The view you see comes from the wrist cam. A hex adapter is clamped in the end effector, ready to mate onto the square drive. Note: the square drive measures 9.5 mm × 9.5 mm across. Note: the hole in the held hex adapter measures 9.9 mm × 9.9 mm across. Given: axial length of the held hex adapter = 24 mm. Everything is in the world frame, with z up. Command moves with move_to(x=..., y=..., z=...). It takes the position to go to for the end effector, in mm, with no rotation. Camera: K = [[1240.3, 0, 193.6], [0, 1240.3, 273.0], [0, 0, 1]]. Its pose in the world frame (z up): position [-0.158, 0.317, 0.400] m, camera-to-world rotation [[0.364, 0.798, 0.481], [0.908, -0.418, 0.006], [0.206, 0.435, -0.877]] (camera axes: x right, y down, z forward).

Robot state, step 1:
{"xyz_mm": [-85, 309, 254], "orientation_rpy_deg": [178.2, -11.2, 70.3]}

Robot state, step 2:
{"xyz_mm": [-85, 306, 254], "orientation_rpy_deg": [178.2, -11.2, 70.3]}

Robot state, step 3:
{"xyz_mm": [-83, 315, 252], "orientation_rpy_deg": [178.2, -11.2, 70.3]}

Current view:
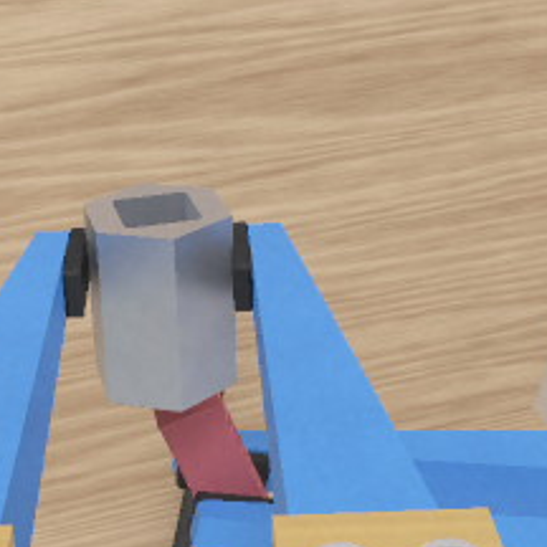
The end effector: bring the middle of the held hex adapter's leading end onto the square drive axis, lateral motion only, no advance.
move_to(x=-83, y=316, z=244)
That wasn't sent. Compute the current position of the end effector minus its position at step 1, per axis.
[2, 6, -2]
